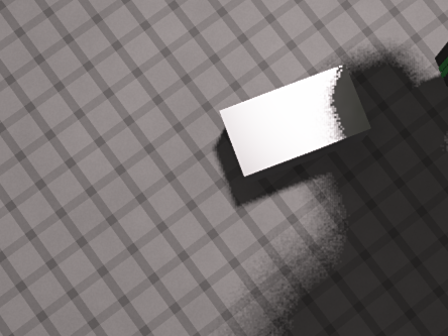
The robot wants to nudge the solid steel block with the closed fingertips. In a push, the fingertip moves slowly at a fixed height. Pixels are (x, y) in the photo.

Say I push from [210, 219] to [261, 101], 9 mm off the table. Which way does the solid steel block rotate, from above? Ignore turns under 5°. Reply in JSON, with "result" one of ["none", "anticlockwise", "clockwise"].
{"result": "clockwise"}
